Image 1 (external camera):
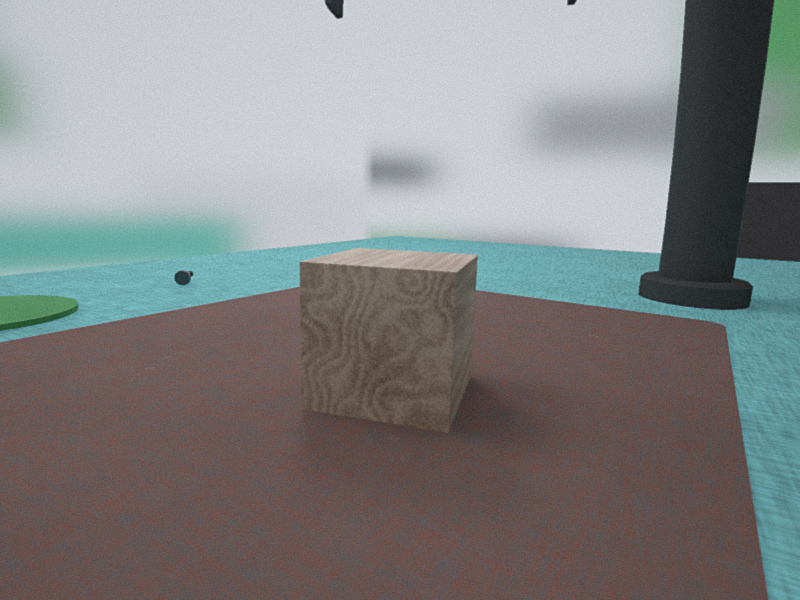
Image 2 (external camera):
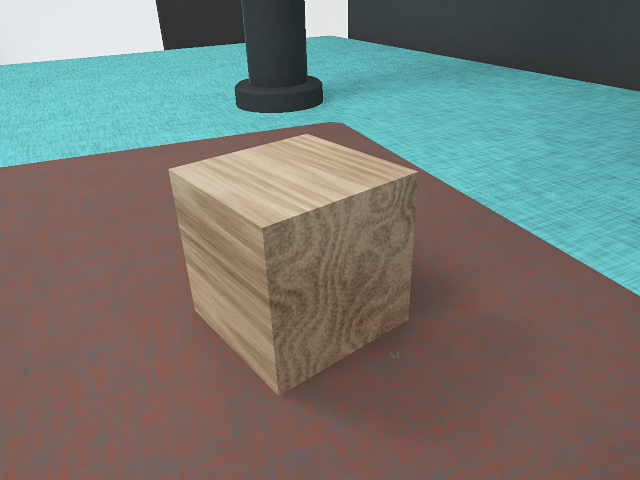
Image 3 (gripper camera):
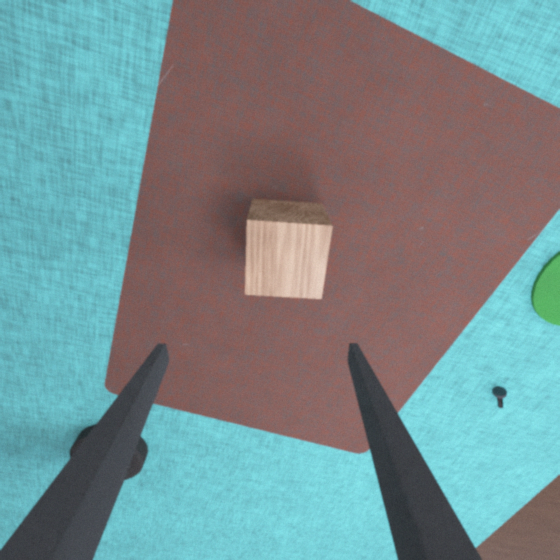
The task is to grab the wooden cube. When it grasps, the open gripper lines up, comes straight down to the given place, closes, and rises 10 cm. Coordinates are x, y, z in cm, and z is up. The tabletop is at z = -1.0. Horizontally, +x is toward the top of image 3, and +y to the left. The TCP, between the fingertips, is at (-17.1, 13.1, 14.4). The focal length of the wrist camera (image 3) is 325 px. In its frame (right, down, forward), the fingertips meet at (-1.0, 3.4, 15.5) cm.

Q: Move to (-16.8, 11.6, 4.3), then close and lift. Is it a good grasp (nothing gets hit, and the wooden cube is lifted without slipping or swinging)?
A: Yes

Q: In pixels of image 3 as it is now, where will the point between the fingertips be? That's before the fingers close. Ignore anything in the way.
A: (284, 259)

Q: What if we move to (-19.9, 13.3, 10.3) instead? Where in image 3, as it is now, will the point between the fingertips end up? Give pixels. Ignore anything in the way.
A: (259, 343)

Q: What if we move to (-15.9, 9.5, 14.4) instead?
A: (334, 331)
